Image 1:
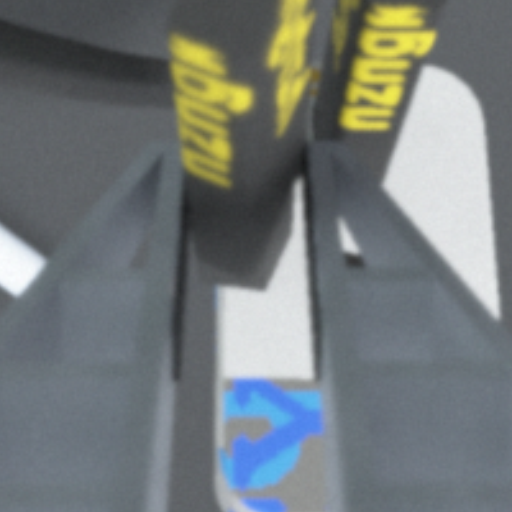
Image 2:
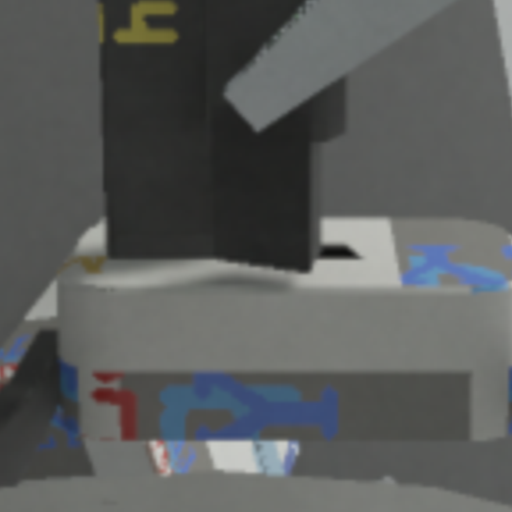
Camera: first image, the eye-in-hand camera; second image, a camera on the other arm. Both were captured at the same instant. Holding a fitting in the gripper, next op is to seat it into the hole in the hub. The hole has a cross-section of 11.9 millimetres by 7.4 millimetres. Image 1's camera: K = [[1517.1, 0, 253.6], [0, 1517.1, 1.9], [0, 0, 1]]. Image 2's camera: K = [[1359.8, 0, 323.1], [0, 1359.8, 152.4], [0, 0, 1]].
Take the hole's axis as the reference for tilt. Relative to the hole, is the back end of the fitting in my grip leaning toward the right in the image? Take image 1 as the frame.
No

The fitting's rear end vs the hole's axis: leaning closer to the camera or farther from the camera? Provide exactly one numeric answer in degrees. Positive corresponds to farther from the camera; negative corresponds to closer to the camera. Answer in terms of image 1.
-1

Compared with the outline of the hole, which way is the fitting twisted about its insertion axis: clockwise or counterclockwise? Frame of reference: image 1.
It's twisted clockwise.

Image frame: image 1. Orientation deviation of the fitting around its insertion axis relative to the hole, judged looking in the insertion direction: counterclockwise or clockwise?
clockwise

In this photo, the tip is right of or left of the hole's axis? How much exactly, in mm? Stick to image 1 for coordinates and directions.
left, 12 mm

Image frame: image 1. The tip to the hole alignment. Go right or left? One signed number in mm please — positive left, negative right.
-12

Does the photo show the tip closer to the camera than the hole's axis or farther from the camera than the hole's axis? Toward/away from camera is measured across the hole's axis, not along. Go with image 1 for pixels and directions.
farther
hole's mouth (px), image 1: [349, 293]
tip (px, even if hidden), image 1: [250, 250]
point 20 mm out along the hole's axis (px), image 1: [370, 234]
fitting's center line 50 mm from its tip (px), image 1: [247, 57]
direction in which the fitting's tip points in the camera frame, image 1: [0.00, 0.46, 0.89]
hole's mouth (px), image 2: [314, 251]
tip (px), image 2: [276, 258]
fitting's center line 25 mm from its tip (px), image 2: [274, 31]
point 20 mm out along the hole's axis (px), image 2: [313, 83]
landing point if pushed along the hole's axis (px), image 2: [276, 279]
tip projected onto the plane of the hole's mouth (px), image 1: [249, 257]
